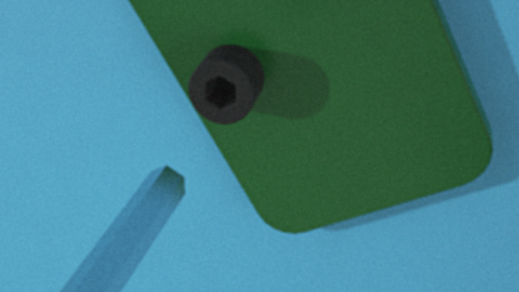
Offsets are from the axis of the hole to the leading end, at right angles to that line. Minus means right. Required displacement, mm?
3.1 mm
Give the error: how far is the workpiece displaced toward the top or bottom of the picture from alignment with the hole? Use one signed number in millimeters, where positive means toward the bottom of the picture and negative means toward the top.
-2.1 mm
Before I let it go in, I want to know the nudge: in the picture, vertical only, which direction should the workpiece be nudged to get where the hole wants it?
Down
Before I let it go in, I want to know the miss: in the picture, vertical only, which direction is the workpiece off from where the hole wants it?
Up
